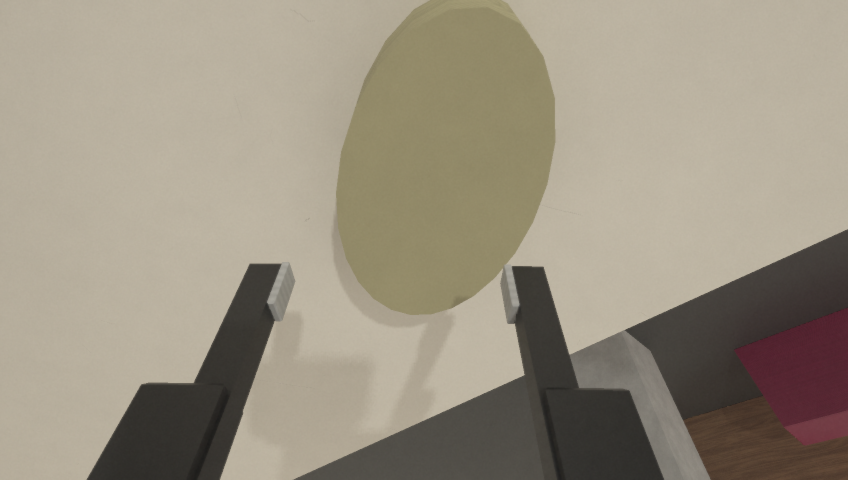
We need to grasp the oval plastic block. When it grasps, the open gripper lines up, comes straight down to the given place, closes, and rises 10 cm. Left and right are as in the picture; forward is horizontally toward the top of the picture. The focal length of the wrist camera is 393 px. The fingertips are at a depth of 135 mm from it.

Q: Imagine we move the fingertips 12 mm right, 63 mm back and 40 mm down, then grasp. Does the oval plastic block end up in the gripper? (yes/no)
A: no

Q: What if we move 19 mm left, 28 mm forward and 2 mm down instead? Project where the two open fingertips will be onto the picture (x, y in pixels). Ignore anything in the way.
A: (210, 203) and (448, 205)

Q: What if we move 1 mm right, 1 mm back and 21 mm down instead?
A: (310, 232) and (497, 234)

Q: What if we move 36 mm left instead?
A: (188, 270) and (396, 272)

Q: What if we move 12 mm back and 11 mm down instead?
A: (307, 270) and (493, 272)

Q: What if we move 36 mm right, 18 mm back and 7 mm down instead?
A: (400, 290) and (585, 292)

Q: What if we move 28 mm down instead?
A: (311, 219) and (492, 221)

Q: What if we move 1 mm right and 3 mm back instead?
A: (297, 277) and (503, 279)
